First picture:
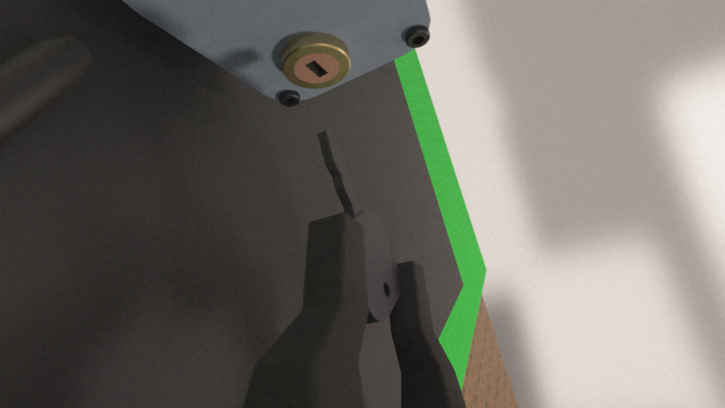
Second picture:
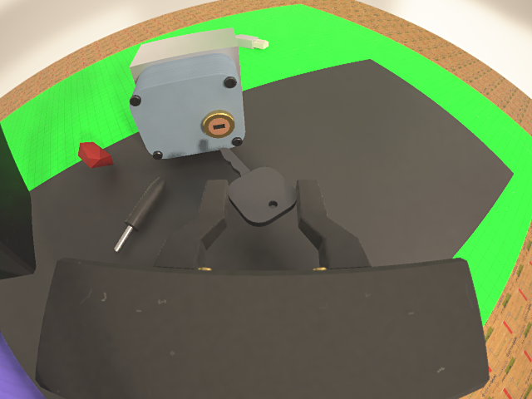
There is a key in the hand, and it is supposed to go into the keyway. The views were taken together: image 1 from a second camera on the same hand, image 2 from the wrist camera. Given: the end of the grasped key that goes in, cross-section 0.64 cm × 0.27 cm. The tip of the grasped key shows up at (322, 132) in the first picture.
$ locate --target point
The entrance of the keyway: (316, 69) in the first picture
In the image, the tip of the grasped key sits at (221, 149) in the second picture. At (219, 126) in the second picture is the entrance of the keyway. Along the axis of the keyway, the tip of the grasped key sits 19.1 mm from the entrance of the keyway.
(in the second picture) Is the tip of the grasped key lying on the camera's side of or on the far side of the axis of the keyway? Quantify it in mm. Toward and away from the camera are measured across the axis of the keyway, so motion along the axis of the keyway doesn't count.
Far side, 1 mm
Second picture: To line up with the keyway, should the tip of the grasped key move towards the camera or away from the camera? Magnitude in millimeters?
Towards, 1 mm
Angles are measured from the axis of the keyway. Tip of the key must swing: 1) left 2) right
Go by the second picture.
2
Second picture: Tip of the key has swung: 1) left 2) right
1
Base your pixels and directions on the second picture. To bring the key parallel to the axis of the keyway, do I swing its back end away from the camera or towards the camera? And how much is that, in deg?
Away, 2°
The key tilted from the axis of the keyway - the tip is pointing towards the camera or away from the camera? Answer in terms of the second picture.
Away
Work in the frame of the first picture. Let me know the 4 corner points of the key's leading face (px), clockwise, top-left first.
(316, 133), (325, 130), (328, 130), (320, 133)
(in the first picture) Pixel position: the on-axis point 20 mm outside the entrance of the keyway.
(325, 134)
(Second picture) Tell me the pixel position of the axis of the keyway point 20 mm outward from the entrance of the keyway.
(221, 150)
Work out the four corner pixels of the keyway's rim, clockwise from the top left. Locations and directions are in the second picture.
(212, 125), (224, 123), (225, 127), (213, 129)
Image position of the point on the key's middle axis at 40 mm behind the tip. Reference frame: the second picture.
(266, 199)
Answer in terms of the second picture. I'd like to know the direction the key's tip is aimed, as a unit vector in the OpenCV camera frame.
[-0.59, -0.66, 0.47]
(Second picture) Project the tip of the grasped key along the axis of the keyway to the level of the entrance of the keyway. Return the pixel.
(219, 127)
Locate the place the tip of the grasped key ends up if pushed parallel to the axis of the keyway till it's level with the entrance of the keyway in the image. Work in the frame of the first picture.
(315, 69)
